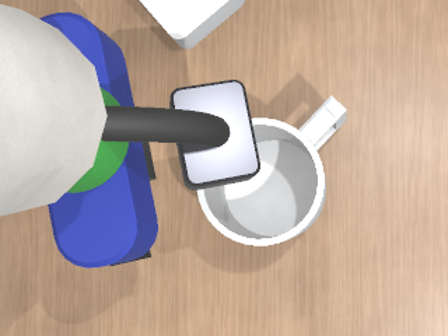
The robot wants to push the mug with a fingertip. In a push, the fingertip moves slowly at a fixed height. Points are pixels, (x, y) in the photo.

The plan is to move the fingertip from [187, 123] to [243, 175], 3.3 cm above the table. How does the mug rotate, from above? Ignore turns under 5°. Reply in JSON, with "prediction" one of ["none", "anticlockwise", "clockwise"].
{"prediction": "anticlockwise"}
